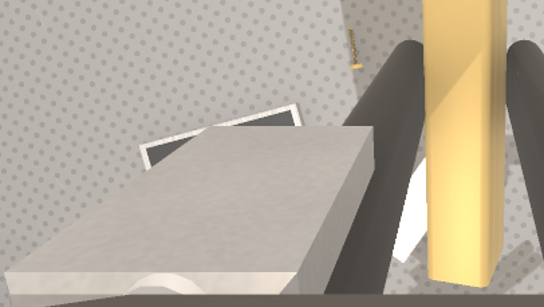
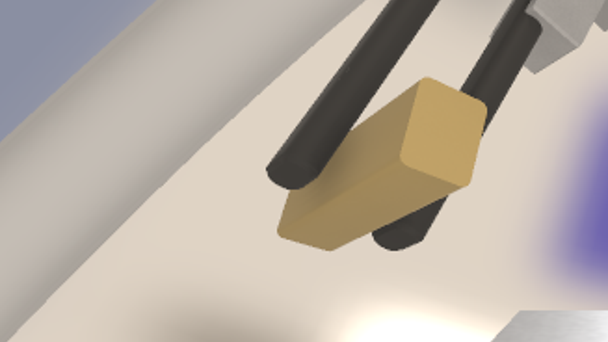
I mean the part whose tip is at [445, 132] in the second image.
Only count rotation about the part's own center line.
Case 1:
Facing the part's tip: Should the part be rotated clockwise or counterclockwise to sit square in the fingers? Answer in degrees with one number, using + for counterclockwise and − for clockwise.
-15

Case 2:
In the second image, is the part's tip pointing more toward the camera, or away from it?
Toward

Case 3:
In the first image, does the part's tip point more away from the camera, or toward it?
Away
